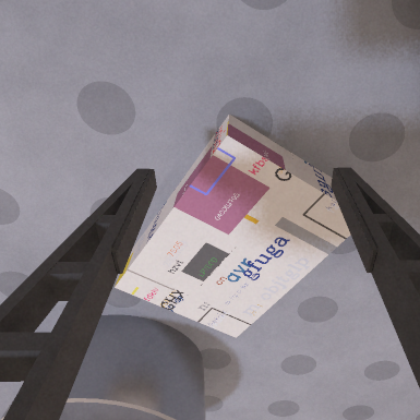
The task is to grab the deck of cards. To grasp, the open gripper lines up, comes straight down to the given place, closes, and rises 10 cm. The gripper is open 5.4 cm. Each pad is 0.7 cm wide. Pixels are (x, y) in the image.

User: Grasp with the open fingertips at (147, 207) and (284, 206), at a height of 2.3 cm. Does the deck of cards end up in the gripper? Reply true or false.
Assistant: false
